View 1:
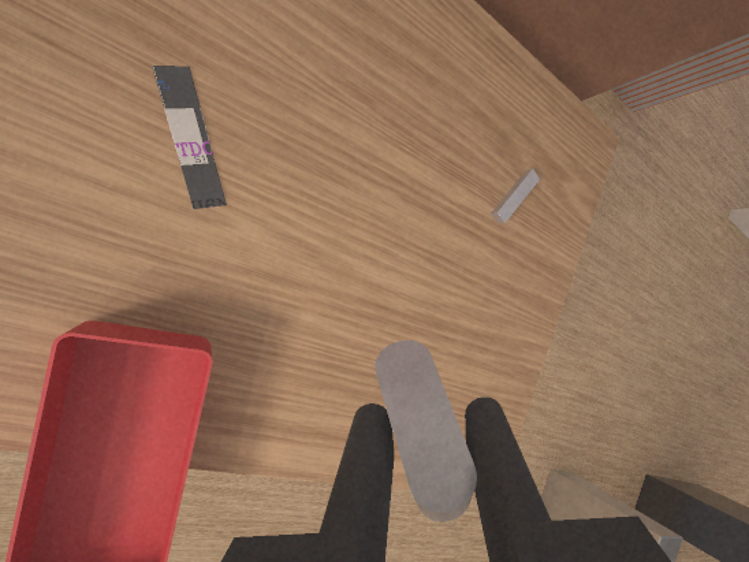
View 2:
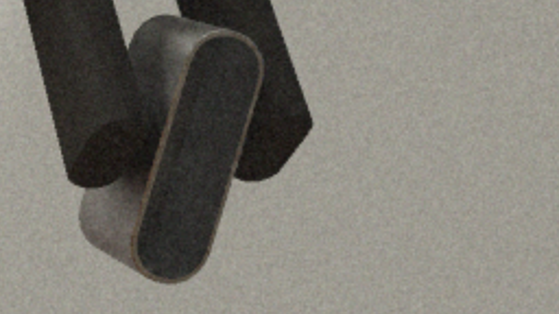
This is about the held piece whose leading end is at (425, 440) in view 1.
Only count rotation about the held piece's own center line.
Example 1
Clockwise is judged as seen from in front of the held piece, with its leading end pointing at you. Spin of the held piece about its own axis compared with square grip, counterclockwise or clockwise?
Clockwise

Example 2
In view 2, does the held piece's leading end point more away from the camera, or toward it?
Toward
